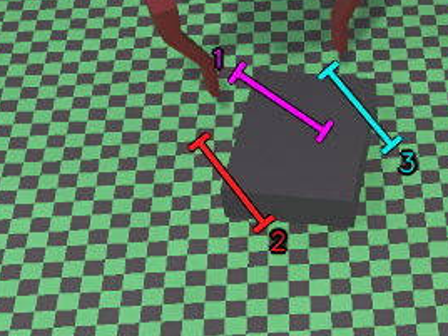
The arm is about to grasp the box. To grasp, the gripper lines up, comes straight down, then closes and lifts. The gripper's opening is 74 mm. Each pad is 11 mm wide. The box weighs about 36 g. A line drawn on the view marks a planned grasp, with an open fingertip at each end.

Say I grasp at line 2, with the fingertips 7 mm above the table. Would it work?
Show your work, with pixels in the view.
Open fingertips: (199, 141) and (263, 223)
Way in: clear.
The fingers overlap it by 14 mm from their tips.
They meet a corner or a slope.
That's too steep for friction to hold.
Answer: No.
